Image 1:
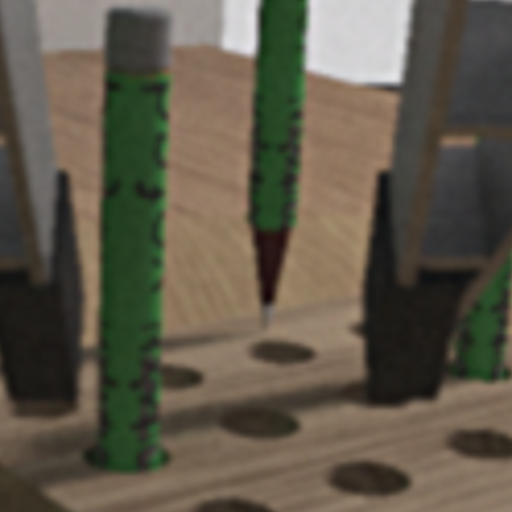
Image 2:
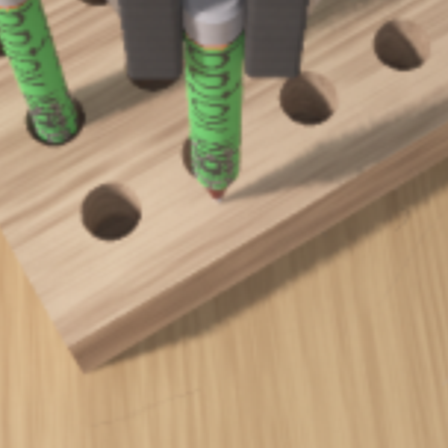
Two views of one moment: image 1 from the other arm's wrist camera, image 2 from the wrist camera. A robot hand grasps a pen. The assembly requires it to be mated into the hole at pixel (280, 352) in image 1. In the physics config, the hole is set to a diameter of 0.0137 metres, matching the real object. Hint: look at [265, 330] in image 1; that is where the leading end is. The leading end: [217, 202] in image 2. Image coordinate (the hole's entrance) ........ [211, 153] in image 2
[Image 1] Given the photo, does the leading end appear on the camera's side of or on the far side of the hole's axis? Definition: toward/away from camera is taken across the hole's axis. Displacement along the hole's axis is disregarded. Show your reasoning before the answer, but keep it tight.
Image 1: leading end at [265, 330], hole at [280, 352]
Image 2: leading end at [217, 202], hole at [211, 153]
Let g be the gap along the axis, d the offset away from image 1's camera, and s the offset to the right in image 1
s ≈ -3.0 mm
In image 1 it looks 4.1 mm out along the axis: 0.95 g + 0.32 d = 4.1
In image 2 it looks -10.6 mm out along the axis: 0.37 g - 0.91 d + 0.17 s = -10.6
Solving: g = 0.5 mm, d = 11.3 mm
Answer: far side
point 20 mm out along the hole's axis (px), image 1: [286, 248]
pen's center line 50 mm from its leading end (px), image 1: [280, 72]
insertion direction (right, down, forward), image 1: [-0.04, 0.91, 0.41]
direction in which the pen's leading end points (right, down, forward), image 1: [-0.04, 0.91, 0.41]
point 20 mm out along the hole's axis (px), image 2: [210, 117]
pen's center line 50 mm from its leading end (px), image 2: [215, 108]
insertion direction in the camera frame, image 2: [0.01, 0.37, 0.93]
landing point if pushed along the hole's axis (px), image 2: [217, 202]
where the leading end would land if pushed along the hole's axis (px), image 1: [265, 332]
